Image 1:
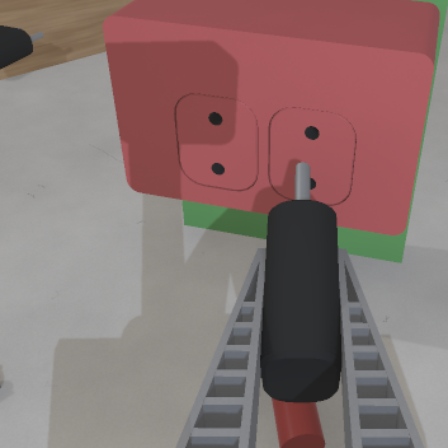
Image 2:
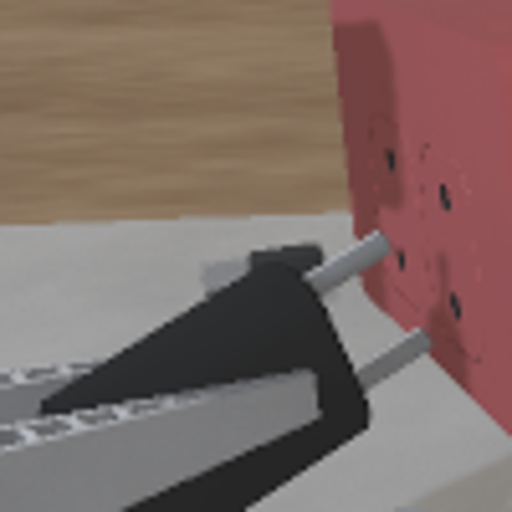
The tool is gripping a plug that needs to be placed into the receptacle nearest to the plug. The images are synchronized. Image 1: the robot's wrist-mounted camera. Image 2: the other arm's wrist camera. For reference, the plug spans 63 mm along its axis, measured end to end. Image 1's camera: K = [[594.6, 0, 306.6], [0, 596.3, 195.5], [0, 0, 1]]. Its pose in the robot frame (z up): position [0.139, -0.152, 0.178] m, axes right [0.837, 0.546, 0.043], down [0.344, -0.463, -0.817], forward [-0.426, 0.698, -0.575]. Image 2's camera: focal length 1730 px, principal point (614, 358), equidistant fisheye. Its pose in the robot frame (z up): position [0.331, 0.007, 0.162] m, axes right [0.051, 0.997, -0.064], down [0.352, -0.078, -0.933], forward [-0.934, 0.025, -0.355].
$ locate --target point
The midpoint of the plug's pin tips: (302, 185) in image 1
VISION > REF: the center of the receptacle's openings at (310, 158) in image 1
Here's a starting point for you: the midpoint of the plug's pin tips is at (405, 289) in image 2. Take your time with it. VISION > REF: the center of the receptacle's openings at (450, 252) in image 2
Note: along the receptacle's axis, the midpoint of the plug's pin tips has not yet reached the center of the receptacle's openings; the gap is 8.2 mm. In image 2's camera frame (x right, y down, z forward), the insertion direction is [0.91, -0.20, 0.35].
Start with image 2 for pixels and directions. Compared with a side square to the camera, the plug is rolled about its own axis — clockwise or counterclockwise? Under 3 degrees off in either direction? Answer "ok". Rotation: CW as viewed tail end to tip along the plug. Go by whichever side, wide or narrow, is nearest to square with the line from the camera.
Clockwise
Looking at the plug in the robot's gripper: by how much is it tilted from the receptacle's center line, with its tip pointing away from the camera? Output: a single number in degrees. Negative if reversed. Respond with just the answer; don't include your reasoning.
7
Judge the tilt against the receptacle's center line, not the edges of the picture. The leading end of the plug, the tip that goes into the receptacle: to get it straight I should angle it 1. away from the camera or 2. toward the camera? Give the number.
2
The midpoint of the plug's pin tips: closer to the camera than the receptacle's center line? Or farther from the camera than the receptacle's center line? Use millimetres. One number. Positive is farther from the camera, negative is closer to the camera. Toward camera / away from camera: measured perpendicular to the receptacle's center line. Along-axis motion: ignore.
2.1
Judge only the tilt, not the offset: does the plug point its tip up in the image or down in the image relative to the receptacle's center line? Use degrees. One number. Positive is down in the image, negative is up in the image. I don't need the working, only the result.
-20
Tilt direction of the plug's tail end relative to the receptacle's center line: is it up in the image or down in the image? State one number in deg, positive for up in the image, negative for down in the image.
-20
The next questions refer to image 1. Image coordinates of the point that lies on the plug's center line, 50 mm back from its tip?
(301, 332)
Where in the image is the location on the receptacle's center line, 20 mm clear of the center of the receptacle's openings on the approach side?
(296, 193)
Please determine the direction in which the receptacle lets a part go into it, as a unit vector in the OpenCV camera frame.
[0.22, -0.55, 0.80]
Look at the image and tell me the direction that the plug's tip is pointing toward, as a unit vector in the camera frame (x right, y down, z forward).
[0.00, -0.79, 0.62]
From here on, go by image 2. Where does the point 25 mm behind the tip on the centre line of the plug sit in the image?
(284, 367)
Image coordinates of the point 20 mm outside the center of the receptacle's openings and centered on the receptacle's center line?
(335, 274)
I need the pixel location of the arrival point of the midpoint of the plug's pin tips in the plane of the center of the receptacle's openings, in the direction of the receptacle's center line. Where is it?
(452, 280)
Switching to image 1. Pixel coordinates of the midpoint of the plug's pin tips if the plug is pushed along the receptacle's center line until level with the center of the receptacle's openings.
(308, 172)
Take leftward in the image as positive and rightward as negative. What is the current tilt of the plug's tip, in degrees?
17°
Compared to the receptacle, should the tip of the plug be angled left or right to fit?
Right.
